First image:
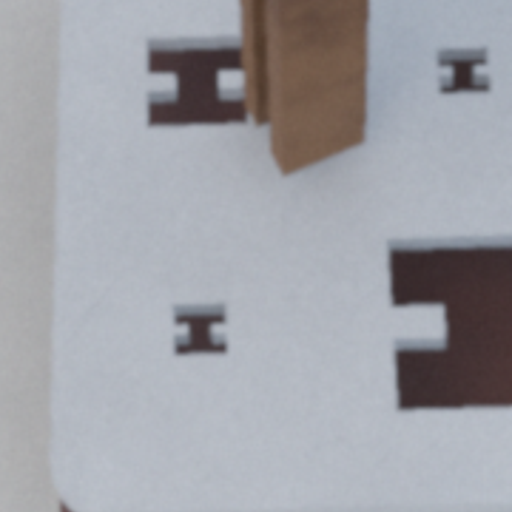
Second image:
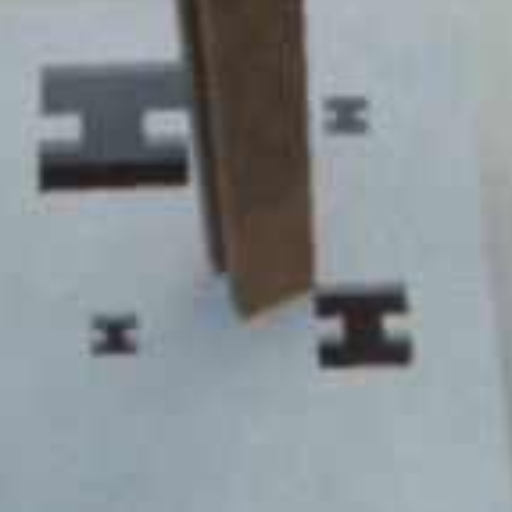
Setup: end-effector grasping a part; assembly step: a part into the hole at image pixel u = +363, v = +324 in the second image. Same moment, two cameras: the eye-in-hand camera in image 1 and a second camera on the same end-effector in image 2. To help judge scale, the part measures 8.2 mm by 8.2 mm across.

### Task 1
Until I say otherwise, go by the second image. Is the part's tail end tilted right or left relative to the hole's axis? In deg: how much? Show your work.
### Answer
Tip at (260, 272)
30 mm back along its center line: (247, 116)
If it were straight, that would be at (255, 109)
The difference has a component of 7.2 px left
At about 11.16 px/mm, that's 7.2 / 11.16 = 0.6 mm
Its tail end leans asin(0.6 / 30) = 1° that way, so its tip points right
Answer: Left, 1 deg

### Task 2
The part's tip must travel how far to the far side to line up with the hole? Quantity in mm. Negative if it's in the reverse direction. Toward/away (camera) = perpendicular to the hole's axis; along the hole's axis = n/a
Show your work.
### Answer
The second image: tip at (260, 272), hole at (363, 324)
The first image: tip at (304, 123), hole at (196, 80)
Let g be the gap along the axis, d the offset away from the second image's camera, and s the offset to the right in the second image
s ≈ -10.2 mm
In the second image it looks 4.6 mm out along the axis: 0.46 g + 0.88 d + 0.04 s = 4.6
In the first image it looks -5.1 mm out along the axis: 0.49 g - 0.86 d + 0.14 s = -5.1
Solving: g = 1.3 mm, d = 5.0 mm
Answer: -5.0

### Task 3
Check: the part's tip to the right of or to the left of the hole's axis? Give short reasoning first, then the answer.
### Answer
Tip at (260, 272), hole at (363, 324)
Gap along the axis ≈ 1.3 mm
Pushed straight in, it lands at (260, 278)
Its miss has a component of 102.5 px left
Scale that way ≈ 10.03 px/mm
Offset = 102.5 / 10.03 = 10.2 mm
Answer: Left

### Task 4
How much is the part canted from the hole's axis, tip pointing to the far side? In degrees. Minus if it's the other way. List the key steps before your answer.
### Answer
If it were straight, the part would be seen about 29° from end-on
It's seen about 28° from end-on
Its tail end leans 29 - 28 = 1° to the near side, so its tip points to the far side
Answer: +1

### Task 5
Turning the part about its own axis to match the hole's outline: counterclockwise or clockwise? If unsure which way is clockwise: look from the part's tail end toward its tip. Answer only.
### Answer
Clockwise

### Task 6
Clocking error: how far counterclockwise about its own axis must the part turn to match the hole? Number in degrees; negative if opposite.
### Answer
-24

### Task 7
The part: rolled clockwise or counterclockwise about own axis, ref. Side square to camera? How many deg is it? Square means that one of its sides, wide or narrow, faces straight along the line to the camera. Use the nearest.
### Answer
Counterclockwise, 22 deg
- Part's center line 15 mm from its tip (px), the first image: (303, 37)
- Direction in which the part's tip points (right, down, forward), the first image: [0.06, 0.60, 0.80]
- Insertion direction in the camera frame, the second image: [0.08, 0.58, 0.81]
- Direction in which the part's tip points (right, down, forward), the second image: [0.10, 0.56, 0.82]
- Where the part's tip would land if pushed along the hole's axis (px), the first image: (305, 130)
